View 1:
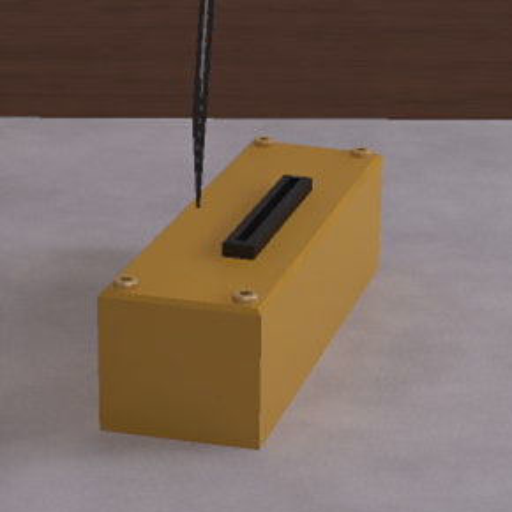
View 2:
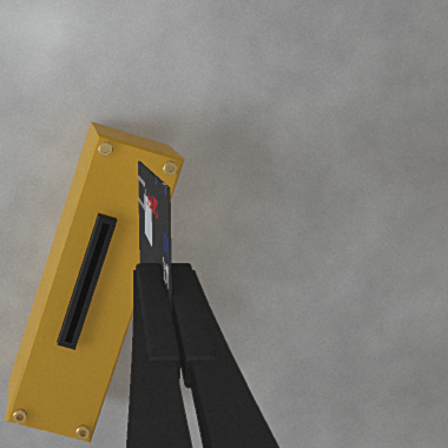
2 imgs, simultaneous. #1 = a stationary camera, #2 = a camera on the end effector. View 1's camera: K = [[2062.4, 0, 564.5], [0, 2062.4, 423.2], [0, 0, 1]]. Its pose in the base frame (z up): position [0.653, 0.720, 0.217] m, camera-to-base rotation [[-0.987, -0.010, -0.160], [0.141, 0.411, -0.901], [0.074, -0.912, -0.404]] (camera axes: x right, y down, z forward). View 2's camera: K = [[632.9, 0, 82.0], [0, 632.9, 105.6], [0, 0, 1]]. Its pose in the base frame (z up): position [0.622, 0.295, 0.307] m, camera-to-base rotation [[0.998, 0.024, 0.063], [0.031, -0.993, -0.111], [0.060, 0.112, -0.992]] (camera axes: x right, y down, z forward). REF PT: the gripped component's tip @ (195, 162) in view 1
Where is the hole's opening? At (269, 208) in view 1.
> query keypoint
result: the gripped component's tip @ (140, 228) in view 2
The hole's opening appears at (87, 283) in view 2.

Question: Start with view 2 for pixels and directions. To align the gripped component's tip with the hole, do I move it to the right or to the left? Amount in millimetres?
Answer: 27.9 mm left
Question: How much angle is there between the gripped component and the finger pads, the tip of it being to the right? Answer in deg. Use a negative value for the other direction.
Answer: 0
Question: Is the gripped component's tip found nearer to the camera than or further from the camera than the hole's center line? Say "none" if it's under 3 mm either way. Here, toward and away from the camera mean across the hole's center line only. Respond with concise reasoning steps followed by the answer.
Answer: View 2: tip at (140, 228), hole at (87, 283)
View 1: tip at (195, 162), hole at (269, 208)
Let g be the gap along the axis, d the offset away from view 2's camera, and s the offset to the right in view 2
s ≈ 27.9 mm
In view 2 it looks -17.2 mm out along the axis: 0.38 g + 0.92 d - 0.12 s = -17.2
In view 1 it looks 10.8 mm out along the axis: 0.95 g + 0.3 d - 0.1 s = 10.8
Solving: g = 21.9 mm, d = -24.1 mm
=> Nearer
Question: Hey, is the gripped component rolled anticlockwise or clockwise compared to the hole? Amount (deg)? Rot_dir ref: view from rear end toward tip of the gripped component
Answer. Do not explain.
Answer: 18 degrees anticlockwise
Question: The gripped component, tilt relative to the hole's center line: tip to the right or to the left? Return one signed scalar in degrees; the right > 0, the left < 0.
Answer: 1
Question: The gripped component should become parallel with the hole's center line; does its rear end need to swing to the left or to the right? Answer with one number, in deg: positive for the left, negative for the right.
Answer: -1
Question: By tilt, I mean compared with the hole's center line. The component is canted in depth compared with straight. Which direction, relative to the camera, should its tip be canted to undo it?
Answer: Toward the camera
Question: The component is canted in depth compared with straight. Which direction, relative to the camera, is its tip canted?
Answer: Away from the camera
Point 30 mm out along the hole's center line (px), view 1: (271, 98)
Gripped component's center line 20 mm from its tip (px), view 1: (200, 86)
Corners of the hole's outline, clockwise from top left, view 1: (289, 177), (300, 178), (246, 241), (234, 240)
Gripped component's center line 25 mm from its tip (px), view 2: (146, 241)
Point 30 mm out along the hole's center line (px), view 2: (92, 313)
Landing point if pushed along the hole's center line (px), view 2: (132, 213)
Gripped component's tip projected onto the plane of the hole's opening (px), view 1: (195, 246)
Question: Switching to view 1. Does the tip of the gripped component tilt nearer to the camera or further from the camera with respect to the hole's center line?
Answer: Further
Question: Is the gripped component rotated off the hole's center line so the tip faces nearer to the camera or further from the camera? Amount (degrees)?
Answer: 7 degrees further
